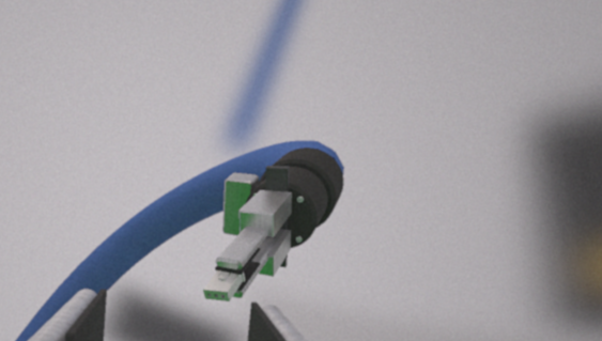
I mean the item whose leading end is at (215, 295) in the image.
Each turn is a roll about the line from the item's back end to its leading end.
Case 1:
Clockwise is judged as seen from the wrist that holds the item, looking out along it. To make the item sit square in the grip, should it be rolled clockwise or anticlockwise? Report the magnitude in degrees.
8° anticlockwise
